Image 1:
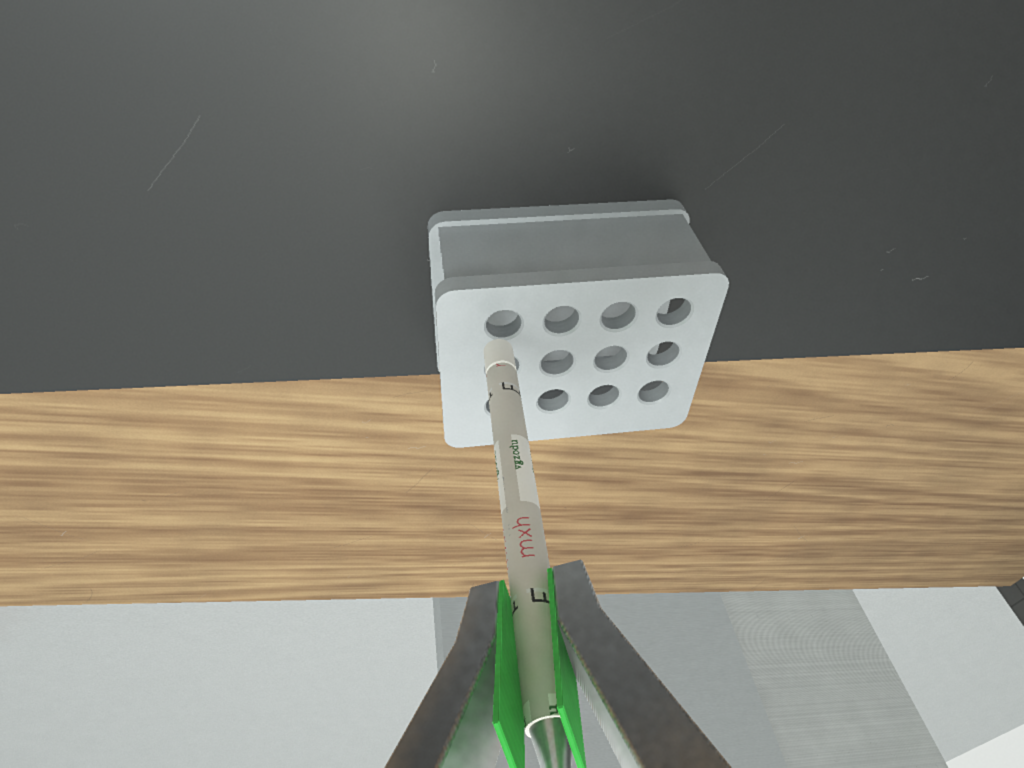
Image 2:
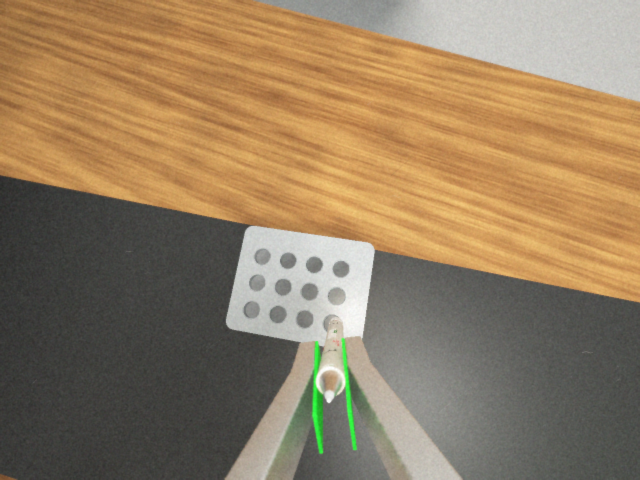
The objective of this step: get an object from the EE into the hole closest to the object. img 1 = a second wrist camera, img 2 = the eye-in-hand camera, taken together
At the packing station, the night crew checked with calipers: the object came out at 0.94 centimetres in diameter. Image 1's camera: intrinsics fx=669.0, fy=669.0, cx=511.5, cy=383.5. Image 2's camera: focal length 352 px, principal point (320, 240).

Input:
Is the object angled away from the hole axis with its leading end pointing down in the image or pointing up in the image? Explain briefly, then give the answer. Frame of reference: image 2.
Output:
Leading end at (336, 324)
50 mm back along its center line: (334, 339)
If it were straight, that would be at (331, 326)
The difference has a component of 13.2 px down in the image
At about 1.99 px/mm, that's 13.2 / 1.99 = 6.6 mm
Its tail end leans asin(6.6 / 50) = 8° that way, so its leading end points up in the image
So: up
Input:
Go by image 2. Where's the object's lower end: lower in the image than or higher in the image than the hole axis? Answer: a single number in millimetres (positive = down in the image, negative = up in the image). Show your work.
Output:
Leading end at (336, 324), hole at (332, 324)
Gap along the axis ≈ 10.4 mm
Pushed straight in, it lands at (337, 323)
Its miss has a component of 0.4 px up in the image
Scale that way ≈ 1.49 px/mm
Offset = 0.4 / 1.49 = 0.3 mm
So: -0.3
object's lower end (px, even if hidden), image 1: (497, 349)
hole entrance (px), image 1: (504, 325)
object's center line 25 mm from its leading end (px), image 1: (504, 399)
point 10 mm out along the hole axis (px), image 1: (508, 345)
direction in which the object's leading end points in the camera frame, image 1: [-0.10, -0.61, 0.78]
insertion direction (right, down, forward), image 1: [-0.14, -0.71, 0.69]
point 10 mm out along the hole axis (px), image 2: (331, 324)
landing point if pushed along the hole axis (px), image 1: (493, 328)
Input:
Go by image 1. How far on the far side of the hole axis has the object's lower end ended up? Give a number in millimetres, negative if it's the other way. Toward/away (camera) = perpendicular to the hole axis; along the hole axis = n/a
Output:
0.3
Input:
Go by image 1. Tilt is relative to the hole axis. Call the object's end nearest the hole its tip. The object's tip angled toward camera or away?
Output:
away
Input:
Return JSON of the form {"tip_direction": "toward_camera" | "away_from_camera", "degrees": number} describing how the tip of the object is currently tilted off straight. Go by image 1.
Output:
{"tip_direction": "away_from_camera", "degrees": 8}
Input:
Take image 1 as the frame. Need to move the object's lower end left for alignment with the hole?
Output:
no
